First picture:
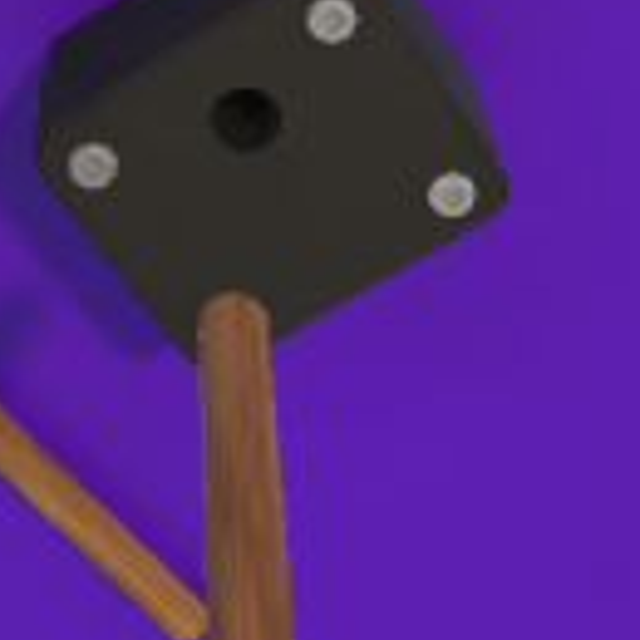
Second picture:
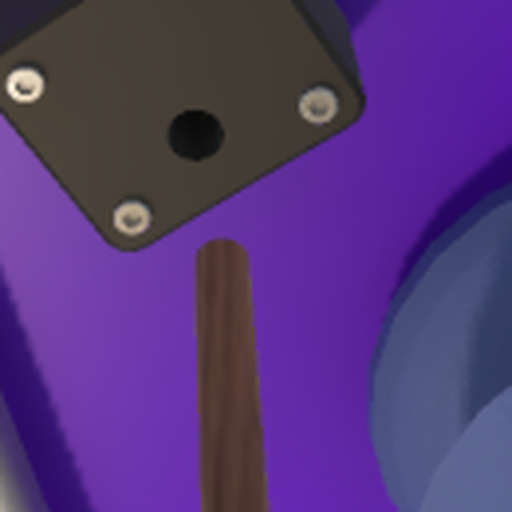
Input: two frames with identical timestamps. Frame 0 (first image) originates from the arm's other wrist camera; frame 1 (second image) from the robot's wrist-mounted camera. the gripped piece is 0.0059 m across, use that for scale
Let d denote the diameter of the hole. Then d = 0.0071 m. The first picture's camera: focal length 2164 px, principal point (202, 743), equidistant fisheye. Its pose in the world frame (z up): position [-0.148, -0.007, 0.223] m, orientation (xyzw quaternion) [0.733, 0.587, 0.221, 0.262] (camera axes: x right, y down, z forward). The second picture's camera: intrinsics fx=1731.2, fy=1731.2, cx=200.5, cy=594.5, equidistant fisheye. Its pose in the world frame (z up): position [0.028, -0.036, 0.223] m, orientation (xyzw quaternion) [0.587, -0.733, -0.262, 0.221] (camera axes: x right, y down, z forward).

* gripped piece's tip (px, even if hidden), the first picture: (232, 319)
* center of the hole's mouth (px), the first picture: (245, 120)
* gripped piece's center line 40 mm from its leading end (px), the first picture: (248, 600)
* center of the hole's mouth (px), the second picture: (195, 135)
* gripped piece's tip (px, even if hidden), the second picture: (221, 259)
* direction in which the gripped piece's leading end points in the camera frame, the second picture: [-0.02, -0.64, 0.76]
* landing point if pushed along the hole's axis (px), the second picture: (213, 117)
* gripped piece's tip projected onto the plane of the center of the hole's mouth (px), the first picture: (222, 143)
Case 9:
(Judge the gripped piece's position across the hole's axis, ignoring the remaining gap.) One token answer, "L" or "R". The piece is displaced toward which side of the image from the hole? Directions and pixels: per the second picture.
R
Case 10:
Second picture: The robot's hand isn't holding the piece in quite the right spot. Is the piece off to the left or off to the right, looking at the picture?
It's off to the right.
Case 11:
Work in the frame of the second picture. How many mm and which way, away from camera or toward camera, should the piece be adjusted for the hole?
2.4 mm away from the camera.
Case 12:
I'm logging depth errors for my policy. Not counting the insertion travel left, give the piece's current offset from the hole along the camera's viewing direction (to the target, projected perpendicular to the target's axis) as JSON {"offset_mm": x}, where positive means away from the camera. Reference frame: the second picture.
{"offset_mm": -2.4}
